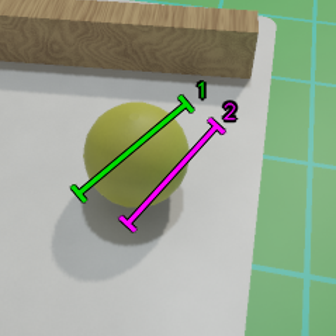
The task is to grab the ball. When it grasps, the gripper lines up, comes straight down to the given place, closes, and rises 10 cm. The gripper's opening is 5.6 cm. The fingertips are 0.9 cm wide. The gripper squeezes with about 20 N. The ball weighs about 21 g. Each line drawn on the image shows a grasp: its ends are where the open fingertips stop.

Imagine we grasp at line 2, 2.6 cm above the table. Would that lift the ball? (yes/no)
no
